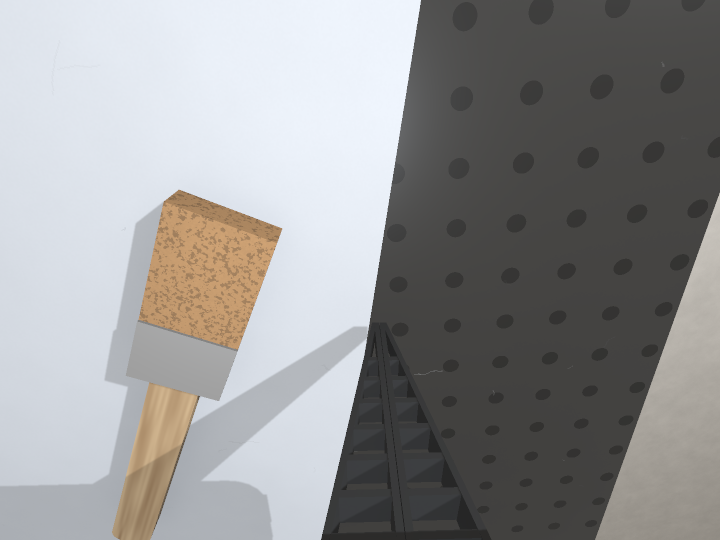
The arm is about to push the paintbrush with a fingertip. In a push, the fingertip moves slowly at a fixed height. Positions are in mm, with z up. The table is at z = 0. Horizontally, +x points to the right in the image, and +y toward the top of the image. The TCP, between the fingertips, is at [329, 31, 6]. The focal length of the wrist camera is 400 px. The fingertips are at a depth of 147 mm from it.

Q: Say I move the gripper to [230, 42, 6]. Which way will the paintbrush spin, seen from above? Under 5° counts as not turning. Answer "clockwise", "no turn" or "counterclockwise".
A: counterclockwise

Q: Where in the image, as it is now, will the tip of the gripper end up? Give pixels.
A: [99, 306]

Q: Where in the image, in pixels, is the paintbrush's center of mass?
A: [176, 387]

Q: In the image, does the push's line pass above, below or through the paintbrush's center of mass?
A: Above it
